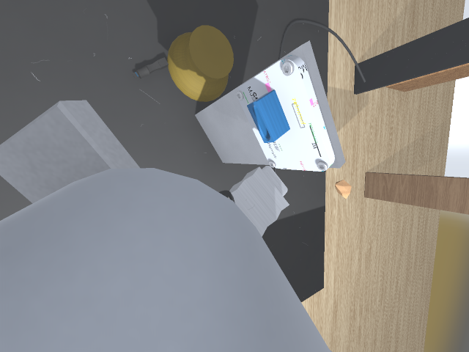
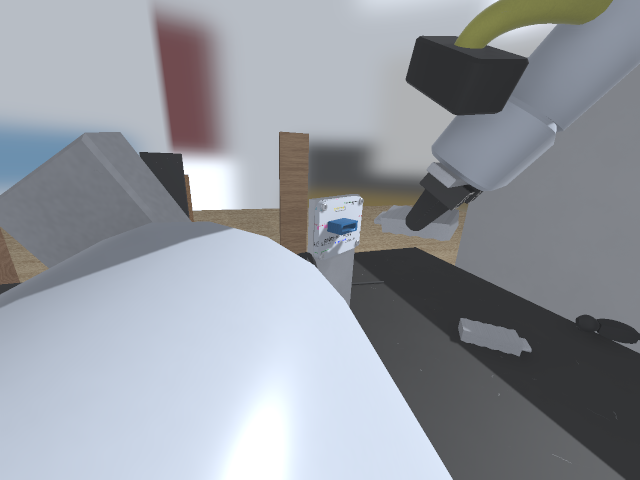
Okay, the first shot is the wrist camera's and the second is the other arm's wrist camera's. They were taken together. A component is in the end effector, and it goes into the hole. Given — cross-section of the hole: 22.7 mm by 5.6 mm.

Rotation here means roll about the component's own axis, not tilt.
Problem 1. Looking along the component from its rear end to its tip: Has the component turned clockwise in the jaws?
no
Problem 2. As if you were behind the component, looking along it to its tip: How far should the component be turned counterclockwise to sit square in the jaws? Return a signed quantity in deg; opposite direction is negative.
-19
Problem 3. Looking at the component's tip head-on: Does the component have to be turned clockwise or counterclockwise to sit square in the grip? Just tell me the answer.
counterclockwise
